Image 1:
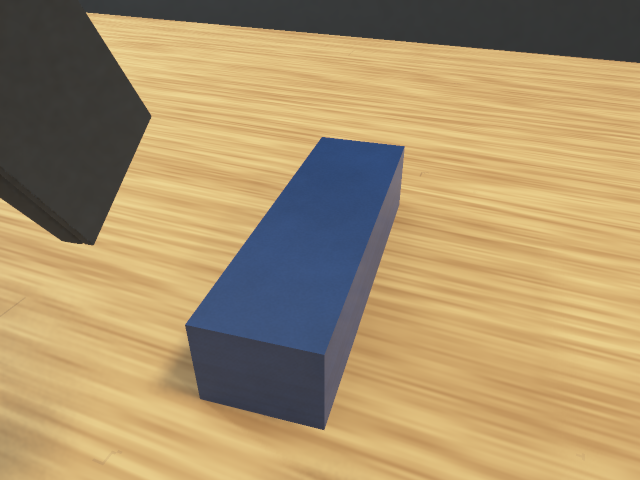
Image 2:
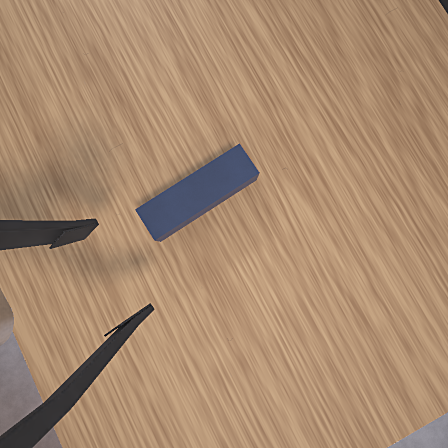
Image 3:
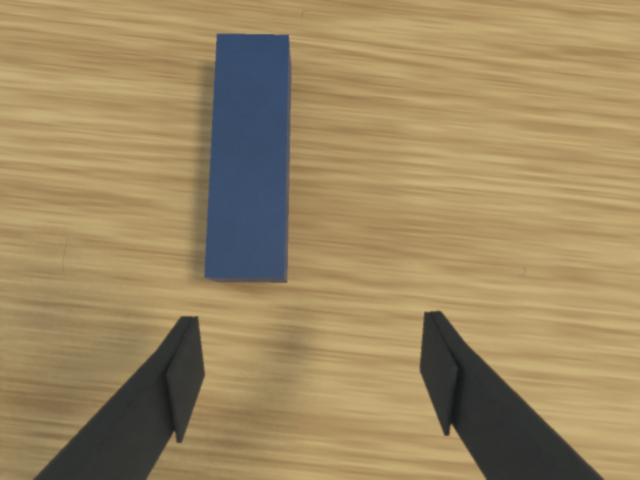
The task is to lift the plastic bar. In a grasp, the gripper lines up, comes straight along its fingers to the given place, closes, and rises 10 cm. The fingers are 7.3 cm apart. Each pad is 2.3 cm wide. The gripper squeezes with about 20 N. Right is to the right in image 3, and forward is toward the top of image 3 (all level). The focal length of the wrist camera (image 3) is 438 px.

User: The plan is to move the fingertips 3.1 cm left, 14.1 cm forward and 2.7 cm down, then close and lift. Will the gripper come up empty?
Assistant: Yes

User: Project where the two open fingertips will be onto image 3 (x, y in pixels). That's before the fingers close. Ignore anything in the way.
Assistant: (160, 18) and (324, 17)

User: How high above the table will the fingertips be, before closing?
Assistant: 6.1 cm
